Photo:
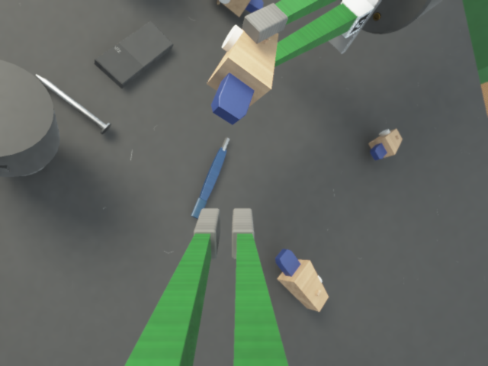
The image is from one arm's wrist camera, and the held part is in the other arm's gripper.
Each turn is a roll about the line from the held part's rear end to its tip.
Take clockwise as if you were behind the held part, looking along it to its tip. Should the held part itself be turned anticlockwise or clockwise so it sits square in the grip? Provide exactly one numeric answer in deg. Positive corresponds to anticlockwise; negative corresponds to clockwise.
-20.1
